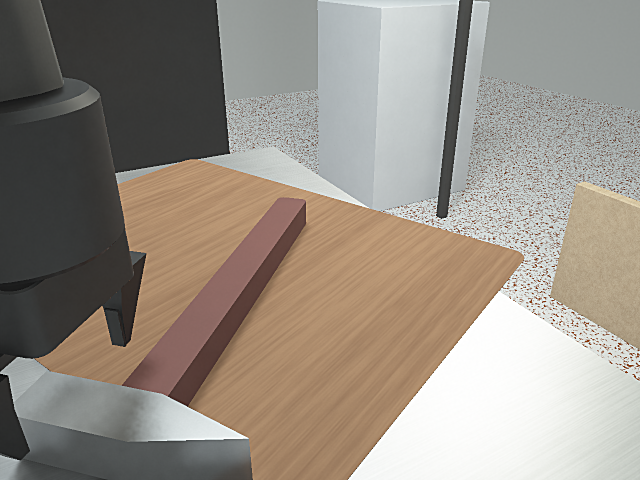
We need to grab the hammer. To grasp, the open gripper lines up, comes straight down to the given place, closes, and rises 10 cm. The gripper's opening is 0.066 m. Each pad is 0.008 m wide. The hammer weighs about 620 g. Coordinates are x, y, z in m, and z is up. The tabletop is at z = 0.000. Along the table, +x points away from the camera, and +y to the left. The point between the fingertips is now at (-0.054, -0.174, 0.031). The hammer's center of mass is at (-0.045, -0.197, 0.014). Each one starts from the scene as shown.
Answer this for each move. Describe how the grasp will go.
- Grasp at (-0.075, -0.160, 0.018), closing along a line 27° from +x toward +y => It slips out as the fingers close.
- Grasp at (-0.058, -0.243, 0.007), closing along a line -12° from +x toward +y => It swings in the fingers, since they grip too far from its center of mass.
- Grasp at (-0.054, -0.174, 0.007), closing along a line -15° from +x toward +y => It's held firmly, and lifts cleanly.
